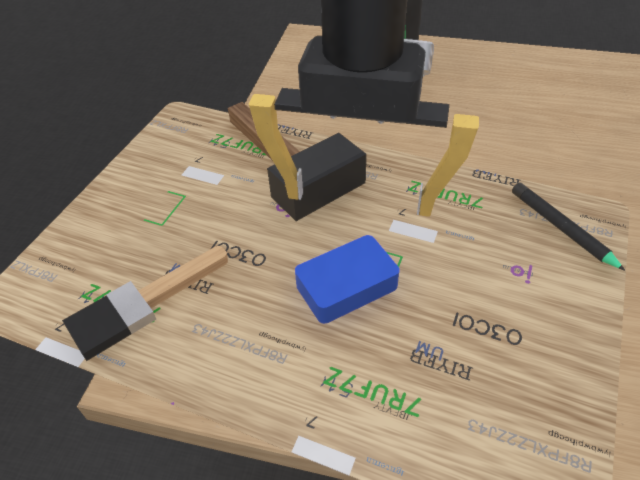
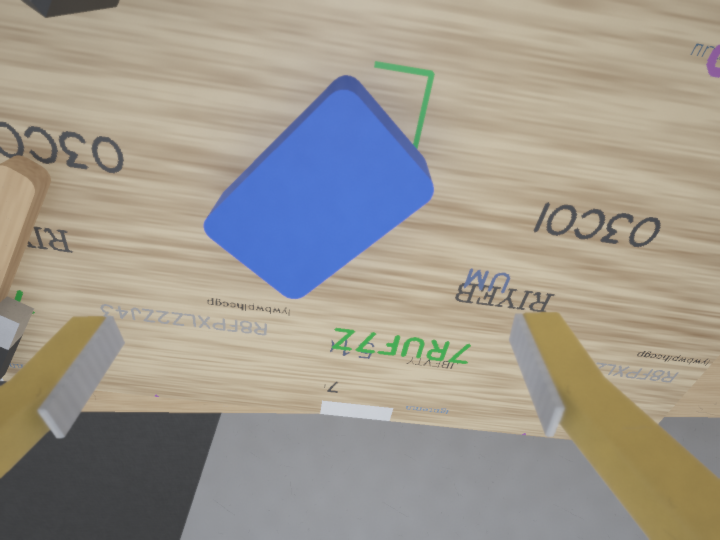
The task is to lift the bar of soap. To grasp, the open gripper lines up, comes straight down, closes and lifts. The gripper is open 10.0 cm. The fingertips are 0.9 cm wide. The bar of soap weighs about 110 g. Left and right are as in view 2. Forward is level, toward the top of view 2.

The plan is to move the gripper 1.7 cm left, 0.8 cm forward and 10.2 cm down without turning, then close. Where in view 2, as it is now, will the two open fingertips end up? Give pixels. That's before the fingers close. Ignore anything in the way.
(183, 157) and (410, 153)

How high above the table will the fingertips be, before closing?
0.6 cm

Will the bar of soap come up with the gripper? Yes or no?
No

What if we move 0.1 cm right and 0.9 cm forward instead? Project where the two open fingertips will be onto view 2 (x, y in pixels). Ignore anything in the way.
(110, 301) and (521, 297)

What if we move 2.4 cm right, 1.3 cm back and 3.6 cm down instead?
(251, 286) and (545, 283)
